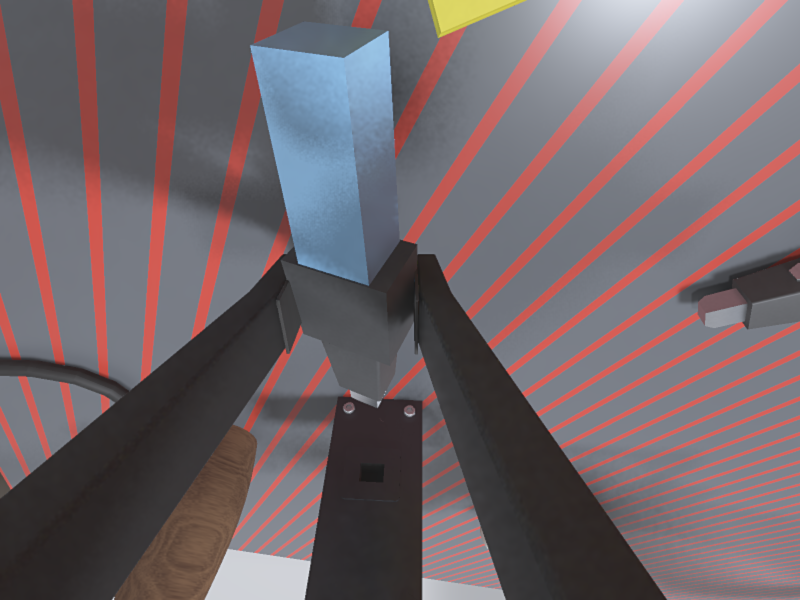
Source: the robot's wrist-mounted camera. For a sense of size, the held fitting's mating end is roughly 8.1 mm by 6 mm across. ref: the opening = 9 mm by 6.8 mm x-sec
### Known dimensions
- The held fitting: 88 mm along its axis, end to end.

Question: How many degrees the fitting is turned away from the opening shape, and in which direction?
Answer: 22° clockwise
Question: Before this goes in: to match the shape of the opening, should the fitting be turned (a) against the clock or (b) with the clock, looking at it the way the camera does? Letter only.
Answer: a
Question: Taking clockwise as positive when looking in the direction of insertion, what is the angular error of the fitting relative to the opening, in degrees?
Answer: 22°
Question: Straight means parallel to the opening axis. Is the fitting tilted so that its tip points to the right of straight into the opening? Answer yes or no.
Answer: yes
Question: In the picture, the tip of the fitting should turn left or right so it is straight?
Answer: left
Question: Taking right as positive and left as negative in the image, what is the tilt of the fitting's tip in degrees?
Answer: 3°
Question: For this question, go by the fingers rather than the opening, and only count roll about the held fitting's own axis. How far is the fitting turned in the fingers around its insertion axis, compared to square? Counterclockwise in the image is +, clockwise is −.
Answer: -23°
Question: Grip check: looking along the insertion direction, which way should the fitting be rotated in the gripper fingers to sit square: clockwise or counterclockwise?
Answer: Counterclockwise
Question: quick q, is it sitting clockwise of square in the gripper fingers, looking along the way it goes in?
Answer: yes
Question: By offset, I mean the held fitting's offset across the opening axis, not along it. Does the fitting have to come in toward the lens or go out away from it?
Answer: in
